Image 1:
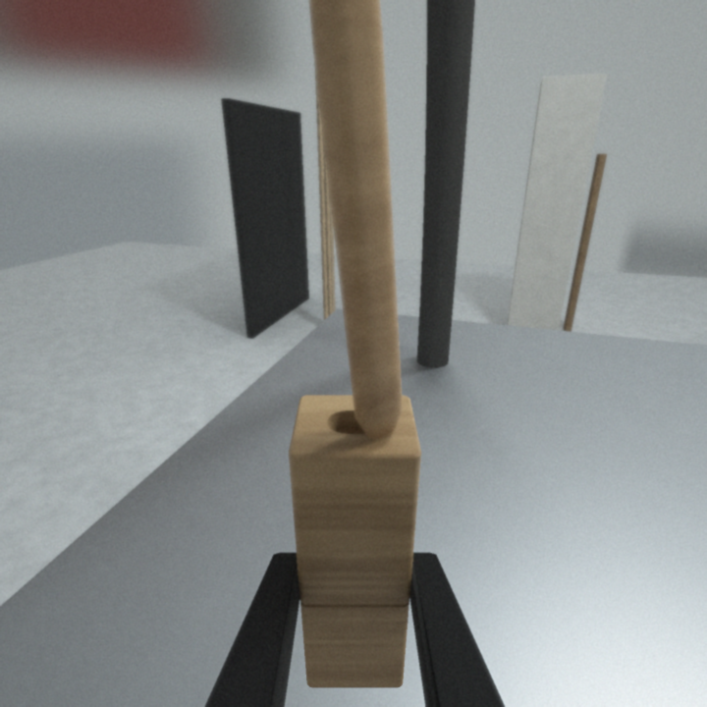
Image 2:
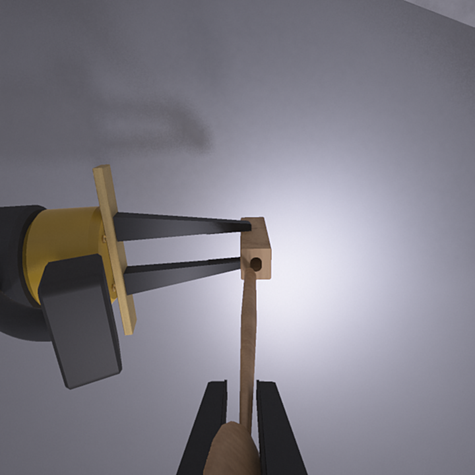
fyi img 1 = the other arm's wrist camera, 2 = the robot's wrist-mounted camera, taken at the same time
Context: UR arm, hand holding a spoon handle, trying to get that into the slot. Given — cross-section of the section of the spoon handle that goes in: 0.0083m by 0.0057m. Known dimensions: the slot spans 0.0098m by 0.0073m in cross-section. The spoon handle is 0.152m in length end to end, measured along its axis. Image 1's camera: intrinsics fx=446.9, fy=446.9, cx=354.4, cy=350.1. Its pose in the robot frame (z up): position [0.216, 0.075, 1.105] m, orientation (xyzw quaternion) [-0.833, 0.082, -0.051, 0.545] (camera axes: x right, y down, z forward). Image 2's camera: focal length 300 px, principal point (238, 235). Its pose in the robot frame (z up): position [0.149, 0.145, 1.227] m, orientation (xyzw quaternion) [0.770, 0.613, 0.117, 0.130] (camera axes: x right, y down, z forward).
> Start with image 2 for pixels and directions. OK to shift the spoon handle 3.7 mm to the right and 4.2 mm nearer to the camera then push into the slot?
No. Tilt the spoon handle's rear end 5.4° further from the camera, pivoting on its leading end. Turn it 29.6° clockwise, as seen from its rear end. Then make that move, and guide it straight in.
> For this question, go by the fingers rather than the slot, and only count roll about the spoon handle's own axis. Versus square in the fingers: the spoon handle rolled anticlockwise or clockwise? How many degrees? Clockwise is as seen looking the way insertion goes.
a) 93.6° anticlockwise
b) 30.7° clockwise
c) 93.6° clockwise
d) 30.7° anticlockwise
d
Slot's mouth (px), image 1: (354, 421)
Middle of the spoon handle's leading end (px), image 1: (380, 431)
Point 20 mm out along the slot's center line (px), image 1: (354, 317)
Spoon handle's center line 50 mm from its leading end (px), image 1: (352, 97)
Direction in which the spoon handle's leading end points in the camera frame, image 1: [0.09, 0.88, 0.46]
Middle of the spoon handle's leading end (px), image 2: (250, 271)
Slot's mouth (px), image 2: (256, 264)
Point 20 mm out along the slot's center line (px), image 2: (257, 280)
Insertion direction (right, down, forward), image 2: [0.01, -0.35, 0.94]
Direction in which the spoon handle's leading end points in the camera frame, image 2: [0.05, -0.26, 0.96]
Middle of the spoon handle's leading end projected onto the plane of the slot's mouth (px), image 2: (250, 271)
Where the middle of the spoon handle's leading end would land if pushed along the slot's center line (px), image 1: (380, 433)
